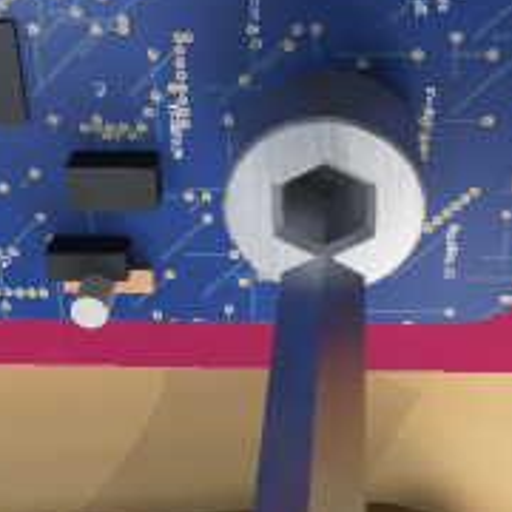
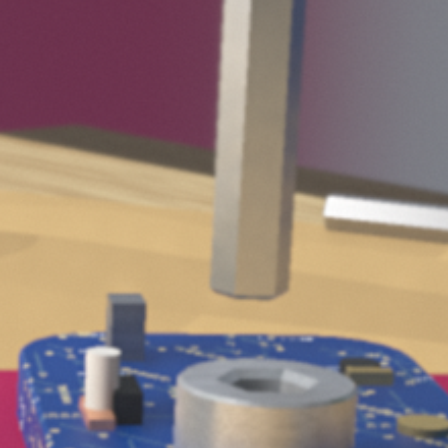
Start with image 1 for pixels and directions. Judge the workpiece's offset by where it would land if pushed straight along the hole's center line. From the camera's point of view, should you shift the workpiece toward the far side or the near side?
The near side
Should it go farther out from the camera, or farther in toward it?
Farther in toward the camera, 2.4 mm.
